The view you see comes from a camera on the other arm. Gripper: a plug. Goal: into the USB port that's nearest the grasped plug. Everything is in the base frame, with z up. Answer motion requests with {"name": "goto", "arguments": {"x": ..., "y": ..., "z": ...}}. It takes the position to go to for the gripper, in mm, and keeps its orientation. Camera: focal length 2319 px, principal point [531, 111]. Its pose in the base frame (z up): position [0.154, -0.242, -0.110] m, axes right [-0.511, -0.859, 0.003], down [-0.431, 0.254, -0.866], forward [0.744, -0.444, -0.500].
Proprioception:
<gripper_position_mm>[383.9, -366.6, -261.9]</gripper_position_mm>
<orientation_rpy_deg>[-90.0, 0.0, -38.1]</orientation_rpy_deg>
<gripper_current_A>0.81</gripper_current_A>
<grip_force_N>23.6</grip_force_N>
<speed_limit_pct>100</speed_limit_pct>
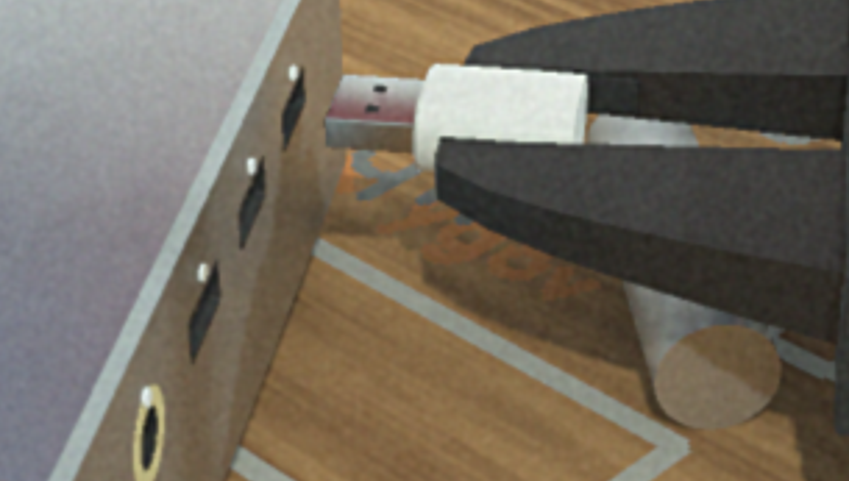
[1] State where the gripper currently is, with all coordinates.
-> [383.9, -366.6, -261.9]

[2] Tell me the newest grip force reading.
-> 23.6 N
